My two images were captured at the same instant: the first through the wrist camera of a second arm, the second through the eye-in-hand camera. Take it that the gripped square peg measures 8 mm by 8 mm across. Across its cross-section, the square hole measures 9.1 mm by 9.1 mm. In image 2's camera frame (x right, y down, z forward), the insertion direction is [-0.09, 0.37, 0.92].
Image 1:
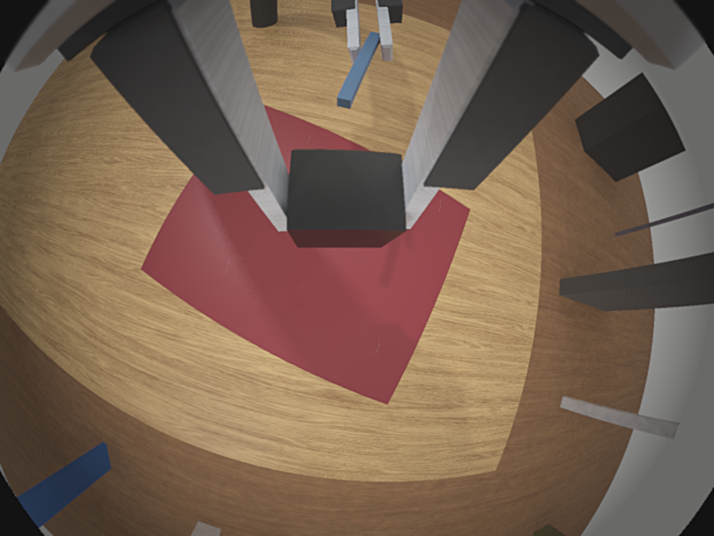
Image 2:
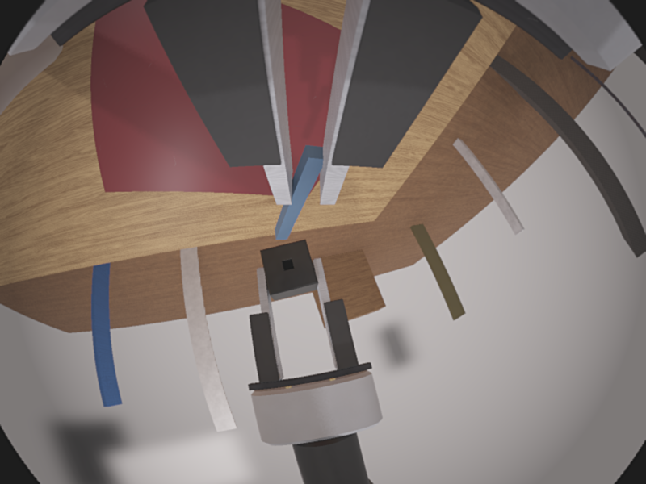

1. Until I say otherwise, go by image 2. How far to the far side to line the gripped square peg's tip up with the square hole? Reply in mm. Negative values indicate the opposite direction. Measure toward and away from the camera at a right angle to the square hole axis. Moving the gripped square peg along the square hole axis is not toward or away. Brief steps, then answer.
Image 2: tip at (280, 234), square hole at (287, 264)
Image 1: tip at (343, 103), square hole at (343, 172)
Let g be the gap along the axis, d the offset away from image 2's camera, and s the offset to the right in image 2
s ≈ 0.3 mm
In image 2 it looks 21.5 mm out along the axis: 0.3 g + 0.95 d = 21.5
In image 1 it looks 41.2 mm out along the axis: 0.9 g - 0.43 d - 0.03 s = 41.2
Solving: g = 49.2 mm, d = 7.1 mm
So: -7.1

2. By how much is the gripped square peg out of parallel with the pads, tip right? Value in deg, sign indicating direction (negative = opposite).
-16

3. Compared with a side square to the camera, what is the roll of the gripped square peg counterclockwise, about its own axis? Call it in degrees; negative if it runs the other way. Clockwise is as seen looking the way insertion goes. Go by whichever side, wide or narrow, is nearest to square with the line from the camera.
26

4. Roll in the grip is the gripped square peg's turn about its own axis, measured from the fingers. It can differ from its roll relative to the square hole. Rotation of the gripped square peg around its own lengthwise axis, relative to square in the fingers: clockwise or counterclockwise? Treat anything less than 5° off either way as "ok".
counterclockwise
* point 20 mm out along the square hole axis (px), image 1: (343, 137)
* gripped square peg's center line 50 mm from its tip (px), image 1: (365, 55)
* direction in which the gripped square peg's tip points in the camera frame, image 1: [-0.26, 0.96, -0.09]
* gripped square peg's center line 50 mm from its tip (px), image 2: (299, 190)
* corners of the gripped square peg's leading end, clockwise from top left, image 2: (274, 229), (285, 229), (287, 239), (275, 239)
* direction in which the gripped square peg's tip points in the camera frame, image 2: [-0.35, 0.41, 0.84]
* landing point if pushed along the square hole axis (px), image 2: (286, 257)
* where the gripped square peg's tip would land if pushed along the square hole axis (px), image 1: (342, 178)
